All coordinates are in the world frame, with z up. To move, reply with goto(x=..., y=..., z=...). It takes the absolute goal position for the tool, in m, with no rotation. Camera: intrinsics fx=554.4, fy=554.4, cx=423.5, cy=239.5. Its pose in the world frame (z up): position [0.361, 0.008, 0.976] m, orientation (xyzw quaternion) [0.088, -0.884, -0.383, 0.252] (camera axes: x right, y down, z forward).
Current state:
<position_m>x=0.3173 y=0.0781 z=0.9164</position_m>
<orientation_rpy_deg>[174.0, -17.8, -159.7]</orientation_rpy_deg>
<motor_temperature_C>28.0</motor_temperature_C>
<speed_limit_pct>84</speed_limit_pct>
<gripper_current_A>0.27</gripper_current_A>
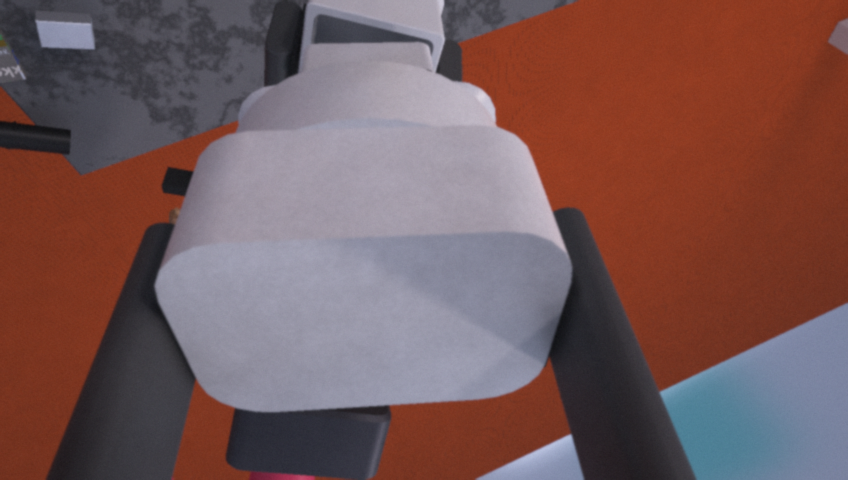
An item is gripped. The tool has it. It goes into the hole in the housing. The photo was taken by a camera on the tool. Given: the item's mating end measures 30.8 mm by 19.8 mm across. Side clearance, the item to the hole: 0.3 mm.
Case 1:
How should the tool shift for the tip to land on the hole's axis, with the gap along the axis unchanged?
goto(x=0.3175, y=0.0779, z=0.9163)
